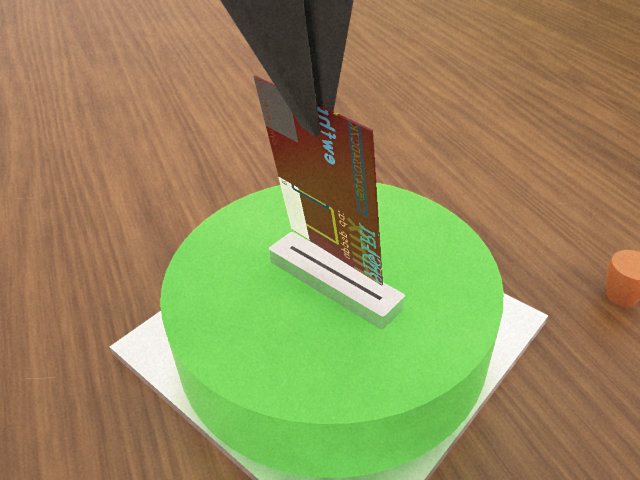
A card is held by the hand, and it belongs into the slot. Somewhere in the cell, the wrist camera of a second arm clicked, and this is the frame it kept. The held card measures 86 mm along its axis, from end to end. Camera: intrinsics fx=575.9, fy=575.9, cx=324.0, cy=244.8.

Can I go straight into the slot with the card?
No. Swing the card's rear end 5° right and 10° to the far side, pivoting on its lower end. Shift the card 0.9 mm left and 2.3 mm to the far side. Then guide it straight in.
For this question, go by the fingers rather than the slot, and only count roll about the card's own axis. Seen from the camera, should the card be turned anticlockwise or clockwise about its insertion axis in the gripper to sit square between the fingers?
Clockwise
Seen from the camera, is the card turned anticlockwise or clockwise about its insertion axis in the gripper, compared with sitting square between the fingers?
Anticlockwise
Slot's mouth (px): (333, 270)
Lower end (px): (335, 256)
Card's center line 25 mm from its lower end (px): (329, 219)
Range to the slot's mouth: 27.0 cm
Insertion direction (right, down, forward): [0.02, 0.75, 0.66]
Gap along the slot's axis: 11.4 mm
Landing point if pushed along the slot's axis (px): (335, 274)
